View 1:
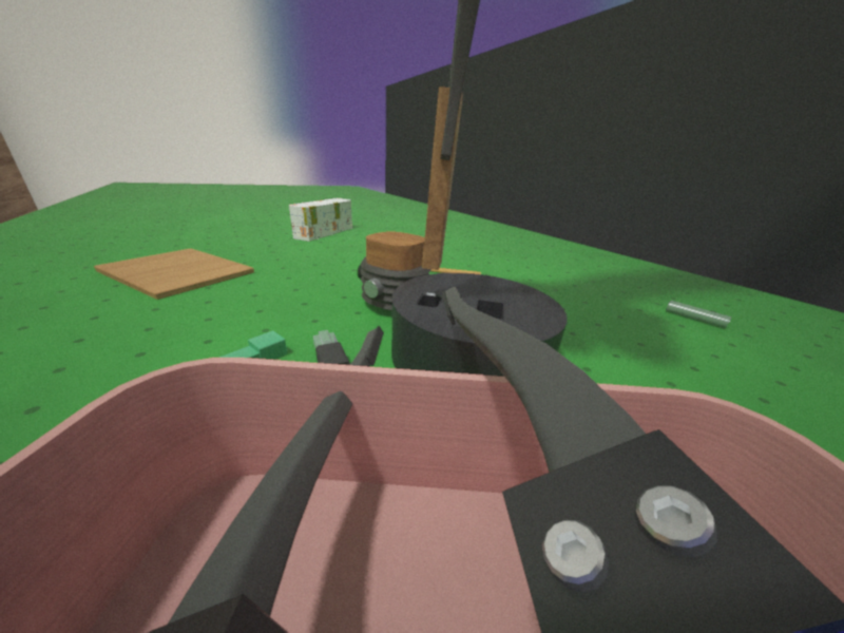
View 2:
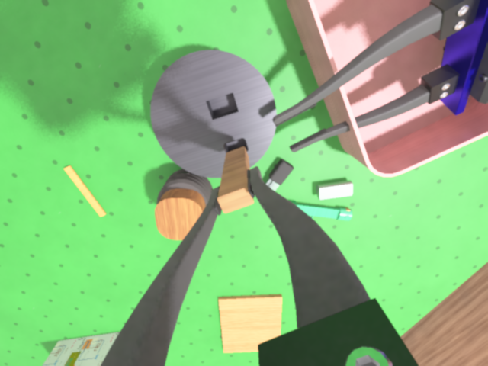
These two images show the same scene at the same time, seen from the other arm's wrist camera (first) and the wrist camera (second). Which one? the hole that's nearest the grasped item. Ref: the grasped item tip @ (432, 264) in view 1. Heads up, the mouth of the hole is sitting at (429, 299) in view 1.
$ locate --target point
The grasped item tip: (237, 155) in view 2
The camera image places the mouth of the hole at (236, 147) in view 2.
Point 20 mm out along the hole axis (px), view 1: (432, 264)
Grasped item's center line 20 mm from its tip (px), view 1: (436, 224)
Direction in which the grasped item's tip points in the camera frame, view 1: [-0.09, 0.88, 0.46]
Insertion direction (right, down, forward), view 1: [-0.06, 0.89, 0.45]
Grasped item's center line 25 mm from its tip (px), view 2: (236, 166)
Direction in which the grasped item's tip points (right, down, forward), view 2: [-0.02, -0.38, 0.93]
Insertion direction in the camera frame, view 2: [-0.02, -0.41, 0.91]
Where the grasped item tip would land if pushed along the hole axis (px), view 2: (237, 147)
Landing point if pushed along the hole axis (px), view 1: (429, 300)
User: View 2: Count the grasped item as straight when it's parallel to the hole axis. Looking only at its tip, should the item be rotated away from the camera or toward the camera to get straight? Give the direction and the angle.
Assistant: Toward the camera, 2°
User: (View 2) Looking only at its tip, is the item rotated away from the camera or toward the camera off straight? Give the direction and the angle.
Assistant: Away from the camera, 2°
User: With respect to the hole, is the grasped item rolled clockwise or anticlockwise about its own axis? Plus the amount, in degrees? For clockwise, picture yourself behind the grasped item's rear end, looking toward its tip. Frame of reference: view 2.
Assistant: 4 degrees anticlockwise
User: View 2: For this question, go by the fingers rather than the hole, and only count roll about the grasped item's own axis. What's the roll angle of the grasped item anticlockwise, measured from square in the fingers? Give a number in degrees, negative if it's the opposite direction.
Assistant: -8
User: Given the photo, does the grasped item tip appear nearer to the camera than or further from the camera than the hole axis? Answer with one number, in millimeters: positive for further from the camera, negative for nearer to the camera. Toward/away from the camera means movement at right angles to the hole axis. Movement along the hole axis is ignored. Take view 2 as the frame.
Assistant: -0.3
